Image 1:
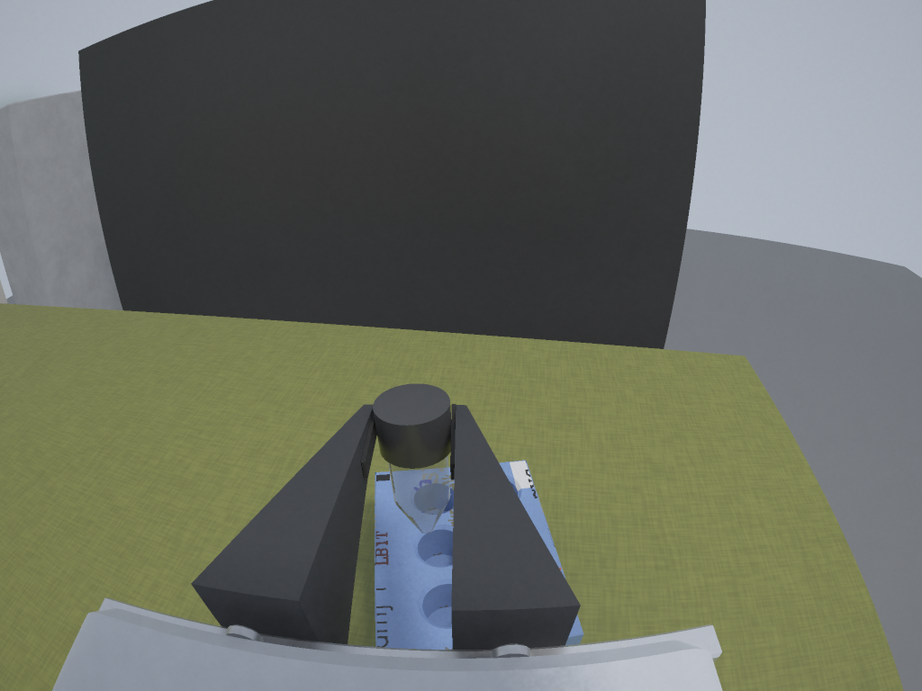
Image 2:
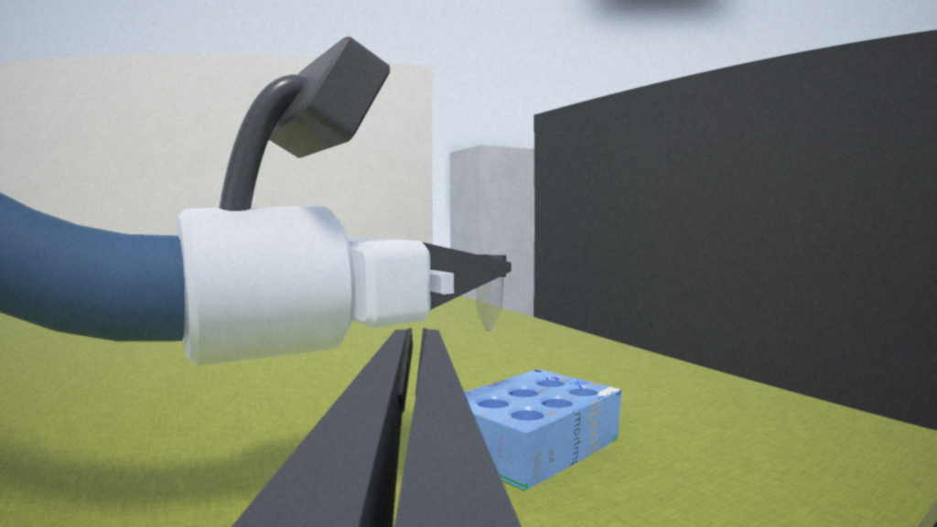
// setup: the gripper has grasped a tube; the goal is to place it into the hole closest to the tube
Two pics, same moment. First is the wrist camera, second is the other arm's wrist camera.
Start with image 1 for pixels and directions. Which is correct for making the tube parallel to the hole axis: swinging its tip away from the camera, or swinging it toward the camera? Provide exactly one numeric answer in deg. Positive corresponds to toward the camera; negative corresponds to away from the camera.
-4

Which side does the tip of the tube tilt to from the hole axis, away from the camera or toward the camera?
toward

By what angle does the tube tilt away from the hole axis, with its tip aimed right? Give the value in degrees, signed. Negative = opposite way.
+2

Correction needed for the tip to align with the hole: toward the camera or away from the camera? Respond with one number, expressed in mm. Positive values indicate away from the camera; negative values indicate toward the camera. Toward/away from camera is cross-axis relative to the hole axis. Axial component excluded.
-1

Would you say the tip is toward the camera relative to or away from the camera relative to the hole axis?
away
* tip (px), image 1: (426, 529)
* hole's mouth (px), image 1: (448, 602)
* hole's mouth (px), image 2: (493, 402)
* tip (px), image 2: (488, 330)
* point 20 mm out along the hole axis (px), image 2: (493, 367)
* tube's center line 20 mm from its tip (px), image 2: (489, 294)
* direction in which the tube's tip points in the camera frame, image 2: [-0.02, 1.00, 0.02]
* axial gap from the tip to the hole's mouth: 40 mm
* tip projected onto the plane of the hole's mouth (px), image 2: (488, 399)
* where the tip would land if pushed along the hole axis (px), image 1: (432, 601)

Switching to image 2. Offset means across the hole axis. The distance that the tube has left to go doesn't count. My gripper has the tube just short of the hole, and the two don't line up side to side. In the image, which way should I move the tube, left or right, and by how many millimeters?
Right, 3 mm
